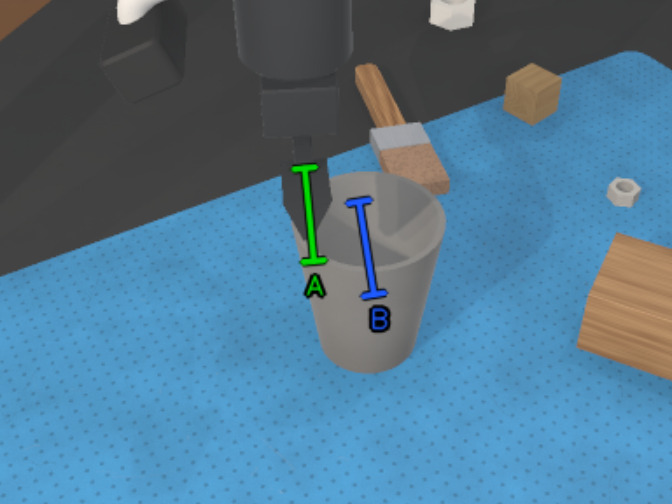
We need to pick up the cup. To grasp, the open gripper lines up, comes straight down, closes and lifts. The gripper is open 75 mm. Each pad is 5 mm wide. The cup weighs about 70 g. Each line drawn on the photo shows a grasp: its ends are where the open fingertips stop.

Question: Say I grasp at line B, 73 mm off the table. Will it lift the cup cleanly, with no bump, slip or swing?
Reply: No.
